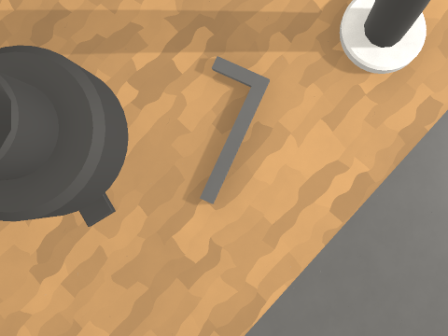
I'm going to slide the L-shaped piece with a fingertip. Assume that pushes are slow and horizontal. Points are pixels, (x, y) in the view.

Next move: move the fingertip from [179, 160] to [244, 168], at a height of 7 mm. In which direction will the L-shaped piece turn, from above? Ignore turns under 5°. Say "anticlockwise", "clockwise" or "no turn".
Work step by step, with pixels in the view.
In the view, it goes mostly right.
The center of mass is at [235, 121].
The push's line passes below the center of mass.
Pushing right, below the center of mass, turns it counterclockwise.
Answer: anticlockwise
